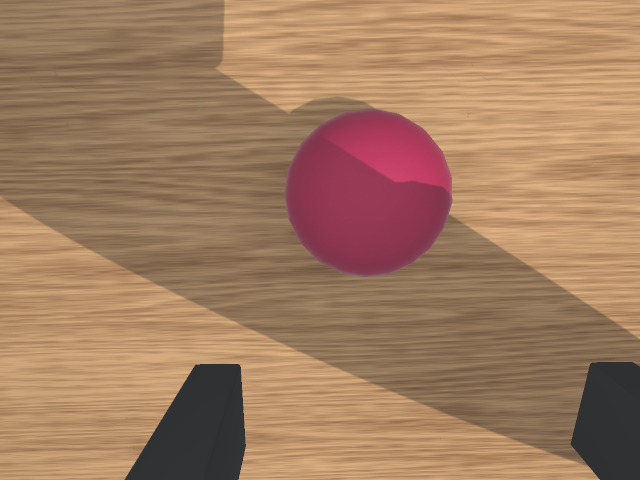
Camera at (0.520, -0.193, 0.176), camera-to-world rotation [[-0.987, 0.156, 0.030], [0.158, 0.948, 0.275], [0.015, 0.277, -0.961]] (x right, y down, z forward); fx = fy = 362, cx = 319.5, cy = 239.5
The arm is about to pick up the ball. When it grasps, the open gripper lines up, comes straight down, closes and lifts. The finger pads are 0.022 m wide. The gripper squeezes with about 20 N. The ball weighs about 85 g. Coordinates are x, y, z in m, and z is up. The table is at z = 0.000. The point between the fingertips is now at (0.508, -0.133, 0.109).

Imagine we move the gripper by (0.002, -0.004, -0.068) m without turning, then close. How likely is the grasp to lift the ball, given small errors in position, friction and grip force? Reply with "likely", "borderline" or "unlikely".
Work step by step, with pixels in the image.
Open fingertips: (268, 276) and (456, 276)
Their height above the table: 0.042 m
Way in: clear.
The fingers overlap it by 0.016 m from their tips.
They meet a corner or a slope.
That's too steep for friction to hold.
Answer: unlikely

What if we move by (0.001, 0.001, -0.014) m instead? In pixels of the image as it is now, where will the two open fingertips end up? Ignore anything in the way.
(252, 371) and (539, 370)

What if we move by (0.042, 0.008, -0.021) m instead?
(119, 398) and (381, 396)

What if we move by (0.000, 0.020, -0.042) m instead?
(278, 369) and (493, 368)

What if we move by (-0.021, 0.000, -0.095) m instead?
(324, 255) and (482, 255)

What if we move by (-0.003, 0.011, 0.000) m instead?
(264, 445) and (589, 442)
